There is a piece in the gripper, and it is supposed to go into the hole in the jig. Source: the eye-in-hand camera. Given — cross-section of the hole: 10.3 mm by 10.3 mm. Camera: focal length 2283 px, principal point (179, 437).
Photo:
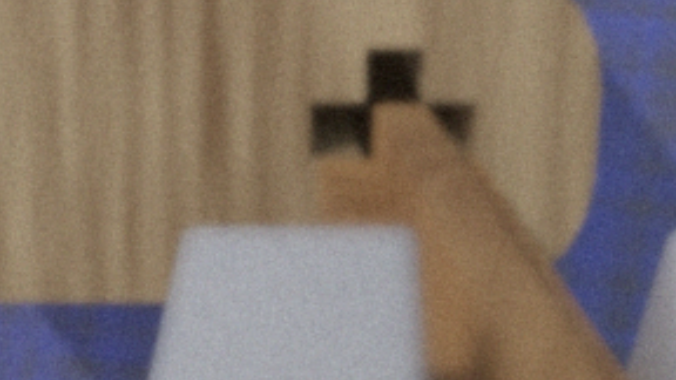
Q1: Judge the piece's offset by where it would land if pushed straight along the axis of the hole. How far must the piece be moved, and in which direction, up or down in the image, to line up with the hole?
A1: 2.7 mm up
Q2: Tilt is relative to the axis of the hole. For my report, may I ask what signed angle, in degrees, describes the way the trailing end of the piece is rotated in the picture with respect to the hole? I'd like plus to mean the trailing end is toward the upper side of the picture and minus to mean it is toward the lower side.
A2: +2°
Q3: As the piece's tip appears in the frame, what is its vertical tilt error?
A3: Tip tilted down
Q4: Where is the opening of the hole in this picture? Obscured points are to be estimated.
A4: (392, 130)
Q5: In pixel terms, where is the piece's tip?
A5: (397, 183)
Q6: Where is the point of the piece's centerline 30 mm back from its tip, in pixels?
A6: (461, 313)
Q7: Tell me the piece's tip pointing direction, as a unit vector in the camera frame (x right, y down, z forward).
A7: [-0.02, -0.32, 0.95]
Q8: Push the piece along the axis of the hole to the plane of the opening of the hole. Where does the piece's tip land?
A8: (393, 173)
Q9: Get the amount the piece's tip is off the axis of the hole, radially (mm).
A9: 2.7 mm
